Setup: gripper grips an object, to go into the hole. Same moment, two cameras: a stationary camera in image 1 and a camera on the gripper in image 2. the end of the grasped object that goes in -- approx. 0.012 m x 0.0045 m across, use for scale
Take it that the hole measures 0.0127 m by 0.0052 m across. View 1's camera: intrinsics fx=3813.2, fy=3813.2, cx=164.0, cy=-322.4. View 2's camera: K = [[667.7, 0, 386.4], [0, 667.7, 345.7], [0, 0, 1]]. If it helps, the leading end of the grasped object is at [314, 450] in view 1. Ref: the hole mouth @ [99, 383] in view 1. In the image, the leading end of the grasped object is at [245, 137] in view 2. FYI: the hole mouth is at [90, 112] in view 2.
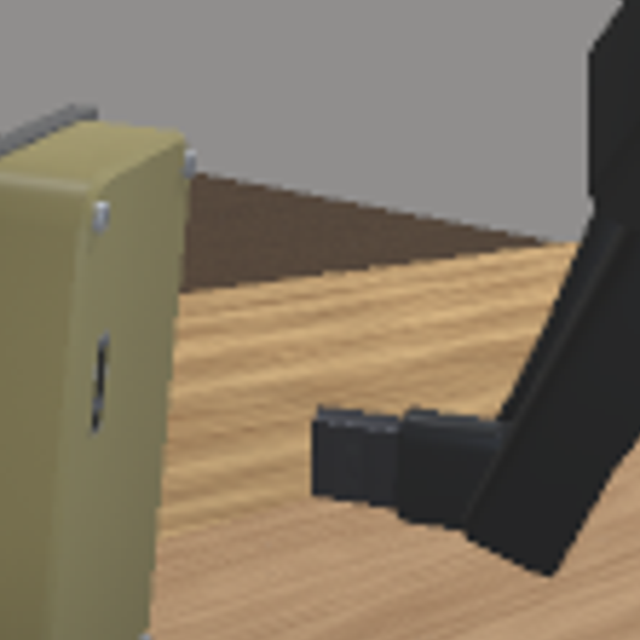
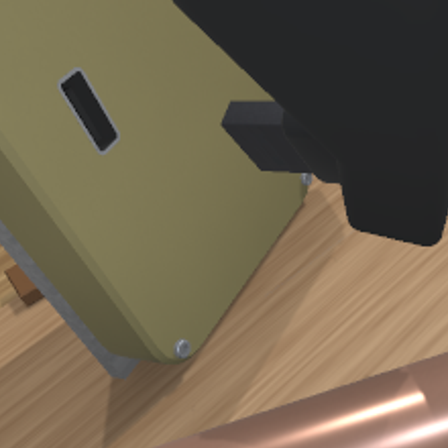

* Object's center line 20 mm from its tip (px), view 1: [460, 472]
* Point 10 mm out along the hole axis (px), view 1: [171, 393]
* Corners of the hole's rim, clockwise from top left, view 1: [99, 340], [107, 334], [99, 426], [91, 433]
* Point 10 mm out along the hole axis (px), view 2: [133, 110]
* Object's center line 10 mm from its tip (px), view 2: [298, 139]
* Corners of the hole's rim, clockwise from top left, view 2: [59, 85], [79, 69], [118, 136], [101, 153]
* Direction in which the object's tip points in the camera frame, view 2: [-0.89, -0.16, 0.43]
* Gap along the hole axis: 30.3 mm
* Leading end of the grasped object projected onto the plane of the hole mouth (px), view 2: [106, 139]
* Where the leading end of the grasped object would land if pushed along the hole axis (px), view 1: [96, 421]

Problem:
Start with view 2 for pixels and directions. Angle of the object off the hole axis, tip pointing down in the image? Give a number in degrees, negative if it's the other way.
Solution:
-2

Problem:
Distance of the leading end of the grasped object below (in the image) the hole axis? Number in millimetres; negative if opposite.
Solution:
4.5

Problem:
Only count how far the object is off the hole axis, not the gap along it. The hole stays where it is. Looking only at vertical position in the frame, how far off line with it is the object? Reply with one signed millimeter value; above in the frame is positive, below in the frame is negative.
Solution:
-4.5 mm

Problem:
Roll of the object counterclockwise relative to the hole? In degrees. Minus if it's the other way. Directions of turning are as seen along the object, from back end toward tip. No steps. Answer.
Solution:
21

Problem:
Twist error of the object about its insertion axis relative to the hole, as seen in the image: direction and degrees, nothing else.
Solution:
counterclockwise 21°

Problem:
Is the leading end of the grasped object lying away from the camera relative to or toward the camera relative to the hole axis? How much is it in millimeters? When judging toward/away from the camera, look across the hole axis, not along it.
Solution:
Away, 2.6 mm
